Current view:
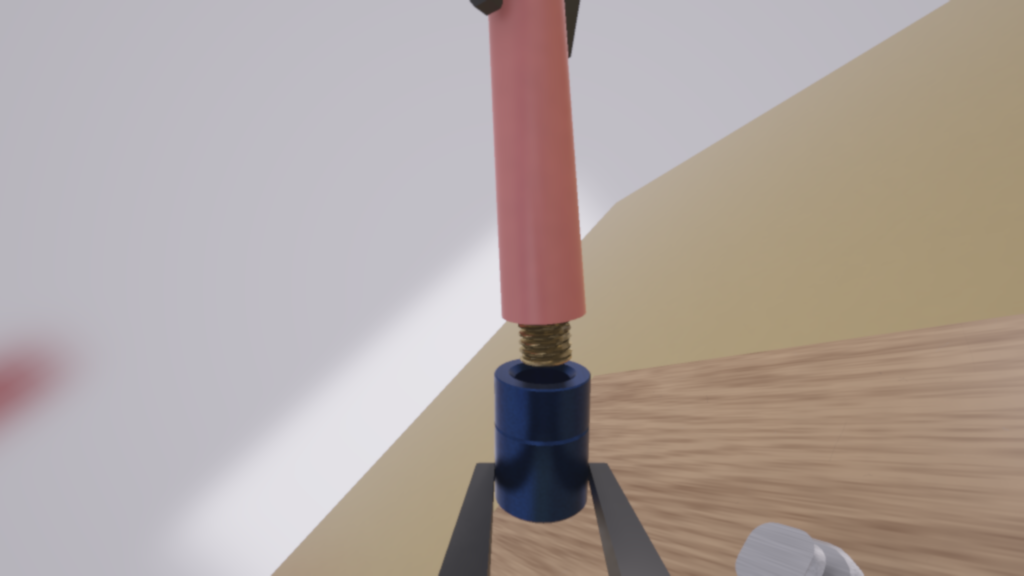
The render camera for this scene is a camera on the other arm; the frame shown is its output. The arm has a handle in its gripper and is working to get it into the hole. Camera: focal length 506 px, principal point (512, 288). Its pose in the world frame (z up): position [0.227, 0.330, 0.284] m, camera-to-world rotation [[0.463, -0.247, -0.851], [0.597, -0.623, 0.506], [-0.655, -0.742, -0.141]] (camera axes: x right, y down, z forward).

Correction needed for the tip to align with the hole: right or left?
left
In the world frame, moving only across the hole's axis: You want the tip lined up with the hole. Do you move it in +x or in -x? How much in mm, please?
+x, 0.8 mm
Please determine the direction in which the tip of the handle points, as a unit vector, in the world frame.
[-0.37, -0.47, -0.80]
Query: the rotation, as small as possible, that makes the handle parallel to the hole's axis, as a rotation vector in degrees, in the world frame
[-3, 2, 0]
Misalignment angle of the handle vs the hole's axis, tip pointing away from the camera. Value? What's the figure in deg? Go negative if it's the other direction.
0.7
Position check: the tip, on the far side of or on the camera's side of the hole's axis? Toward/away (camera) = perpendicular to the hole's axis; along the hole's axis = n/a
far side
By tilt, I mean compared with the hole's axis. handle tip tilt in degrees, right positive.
3.8
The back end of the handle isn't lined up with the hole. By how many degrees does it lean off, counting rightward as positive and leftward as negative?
-3.8°
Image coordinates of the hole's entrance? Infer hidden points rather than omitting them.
(542, 371)
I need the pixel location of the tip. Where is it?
(546, 358)
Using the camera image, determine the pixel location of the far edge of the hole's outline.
(542, 362)
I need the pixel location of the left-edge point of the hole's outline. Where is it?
(514, 371)
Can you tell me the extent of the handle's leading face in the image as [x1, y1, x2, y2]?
[522, 350, 570, 367]
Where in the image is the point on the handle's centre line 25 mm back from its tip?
(541, 276)
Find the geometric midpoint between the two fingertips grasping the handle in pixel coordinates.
(524, 35)
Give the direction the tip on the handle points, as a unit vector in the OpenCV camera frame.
[0.07, 0.98, 0.19]
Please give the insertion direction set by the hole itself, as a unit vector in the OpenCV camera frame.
[0.00, 0.98, 0.18]
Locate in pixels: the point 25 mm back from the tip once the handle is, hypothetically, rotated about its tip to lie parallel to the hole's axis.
(547, 275)
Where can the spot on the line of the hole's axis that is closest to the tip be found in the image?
(542, 360)
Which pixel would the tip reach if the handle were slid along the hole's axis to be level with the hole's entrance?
(546, 369)
